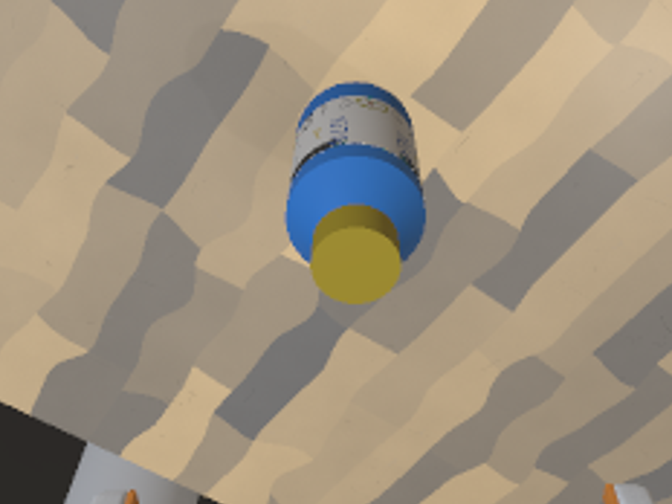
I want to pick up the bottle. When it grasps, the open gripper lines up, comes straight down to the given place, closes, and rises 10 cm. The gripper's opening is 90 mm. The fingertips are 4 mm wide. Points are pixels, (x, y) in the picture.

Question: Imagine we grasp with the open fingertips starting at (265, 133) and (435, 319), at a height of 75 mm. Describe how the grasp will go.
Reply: It's held firmly, and lifts cleanly.
